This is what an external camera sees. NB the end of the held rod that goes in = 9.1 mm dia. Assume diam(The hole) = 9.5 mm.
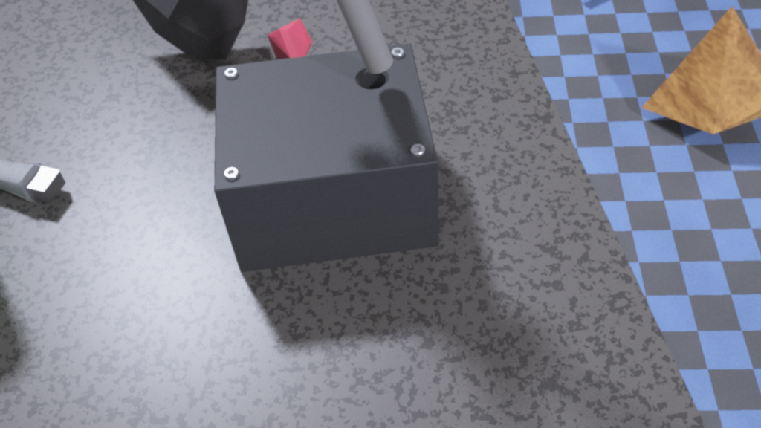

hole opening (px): (372, 78)
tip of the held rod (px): (379, 64)
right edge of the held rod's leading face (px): (393, 60)
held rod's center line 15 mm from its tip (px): (364, 27)
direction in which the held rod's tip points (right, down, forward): [0.33, 0.64, 0.70]
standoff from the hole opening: 9.1 mm
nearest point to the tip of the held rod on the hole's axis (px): (370, 56)
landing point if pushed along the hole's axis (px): (381, 85)
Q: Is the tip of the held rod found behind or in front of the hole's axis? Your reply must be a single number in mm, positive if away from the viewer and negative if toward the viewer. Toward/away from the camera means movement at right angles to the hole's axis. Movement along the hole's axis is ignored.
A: -4.2
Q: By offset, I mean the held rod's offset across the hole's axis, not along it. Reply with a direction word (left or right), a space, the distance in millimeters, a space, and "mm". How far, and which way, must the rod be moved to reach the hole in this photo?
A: left 3.0 mm
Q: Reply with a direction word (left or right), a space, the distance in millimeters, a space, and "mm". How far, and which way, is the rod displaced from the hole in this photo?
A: right 3.0 mm
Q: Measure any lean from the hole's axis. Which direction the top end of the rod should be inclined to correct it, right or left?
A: It should be inclined to the right.
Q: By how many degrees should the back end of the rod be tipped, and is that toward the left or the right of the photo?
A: 15.4°, toward the right.
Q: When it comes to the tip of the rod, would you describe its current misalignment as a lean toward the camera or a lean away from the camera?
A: Toward
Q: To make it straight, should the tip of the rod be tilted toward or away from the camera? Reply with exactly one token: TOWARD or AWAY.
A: AWAY
